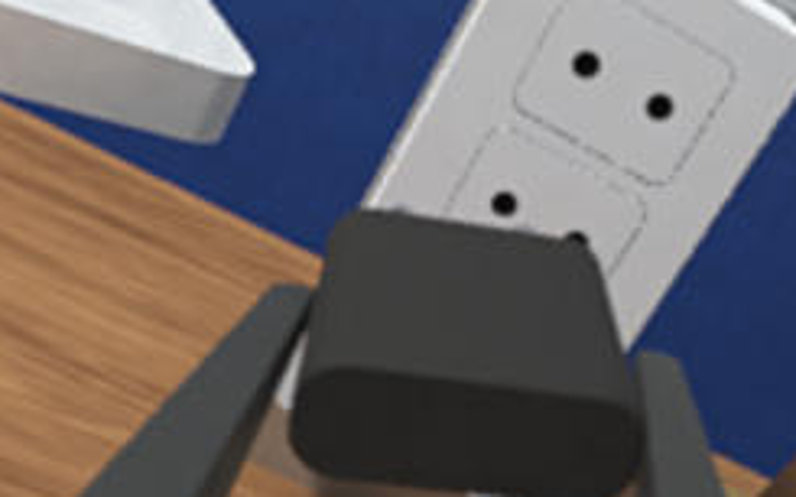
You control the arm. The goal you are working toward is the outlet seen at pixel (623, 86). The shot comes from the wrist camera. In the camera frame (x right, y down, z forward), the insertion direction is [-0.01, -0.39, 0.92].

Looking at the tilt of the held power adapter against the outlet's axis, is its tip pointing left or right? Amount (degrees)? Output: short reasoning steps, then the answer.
Tip at [463, 226]
50 mm back along its center line: [468, 383]
If it were straight, that would be at [427, 367]
The difference has a component of 39.4 px right
At about 8.41 px/mm, that's 39.4 / 8.41 = 4.7 mm
Its rear end leans asin(4.7 / 50) = 5° that way, so its tip points left
Answer: 5° left
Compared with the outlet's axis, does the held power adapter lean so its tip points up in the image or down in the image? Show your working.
Tip at [463, 226]
50 mm back along its center line: [468, 383]
If it were straight, that would be at [427, 367]
The difference has a component of 16.5 px down in the image
At about 7.54 px/mm, that's 16.5 / 7.54 = 2.2 mm
Its rear end leans asin(2.2 / 50) = 3° that way, so its tip points up in the image
Answer: up
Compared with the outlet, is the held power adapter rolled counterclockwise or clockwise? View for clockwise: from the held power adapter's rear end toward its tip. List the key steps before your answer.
Across its tip, its midline runs from [389, 214] to [536, 237]
Matched to the outlet, that would run from [396, 193] to [528, 258]
So it's rolled about 18° counterclockwise
Answer: counterclockwise
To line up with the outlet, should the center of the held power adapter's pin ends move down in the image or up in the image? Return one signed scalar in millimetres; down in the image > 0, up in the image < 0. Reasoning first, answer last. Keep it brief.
Tip at [463, 226], outlet at [623, 86]
Gap along the axis ≈ 88.0 mm
Pushed straight in, it lands at [497, 92]
Its miss has a component of 6.2 px down in the image
Scale that way ≈ 4.45 px/mm
Offset = 6.2 / 4.45 = 1.4 mm
Answer: -1.4
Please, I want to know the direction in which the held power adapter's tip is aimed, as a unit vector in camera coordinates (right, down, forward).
[-0.10, -0.43, 0.90]
